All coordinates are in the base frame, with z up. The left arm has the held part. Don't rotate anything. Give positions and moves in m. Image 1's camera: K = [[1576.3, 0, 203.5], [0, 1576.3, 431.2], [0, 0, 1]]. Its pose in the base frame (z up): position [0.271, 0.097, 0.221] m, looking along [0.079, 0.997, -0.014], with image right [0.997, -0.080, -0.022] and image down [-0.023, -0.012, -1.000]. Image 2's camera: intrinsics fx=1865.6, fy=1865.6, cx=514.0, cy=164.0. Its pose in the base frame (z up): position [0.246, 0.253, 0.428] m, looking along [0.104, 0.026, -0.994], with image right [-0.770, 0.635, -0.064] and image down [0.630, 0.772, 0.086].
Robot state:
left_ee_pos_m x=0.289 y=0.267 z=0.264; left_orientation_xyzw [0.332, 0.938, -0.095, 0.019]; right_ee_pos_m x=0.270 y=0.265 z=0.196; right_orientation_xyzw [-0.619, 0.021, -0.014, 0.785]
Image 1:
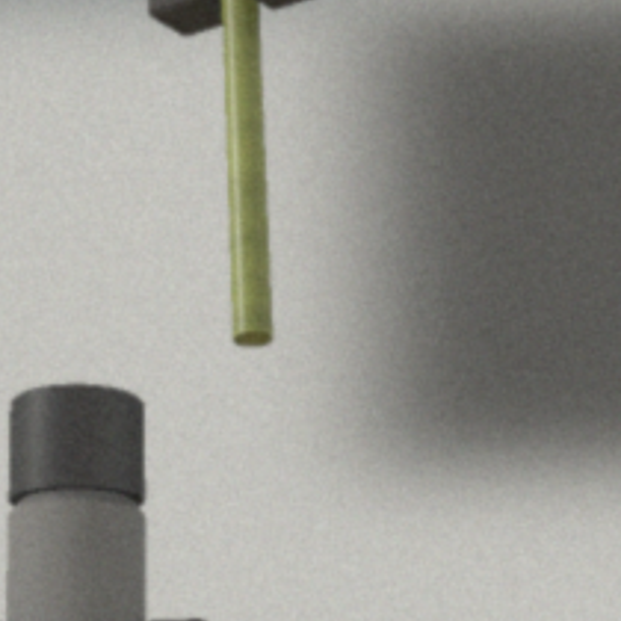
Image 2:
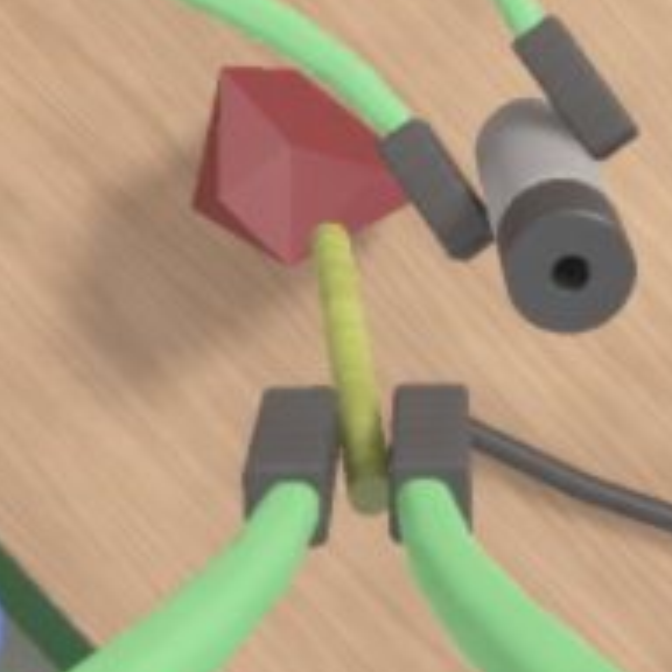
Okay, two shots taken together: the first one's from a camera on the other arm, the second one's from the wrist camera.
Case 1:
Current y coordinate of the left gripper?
0.267

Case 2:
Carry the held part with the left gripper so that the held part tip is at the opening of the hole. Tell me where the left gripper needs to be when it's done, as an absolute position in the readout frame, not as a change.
x=0.272 y=0.287 z=0.258
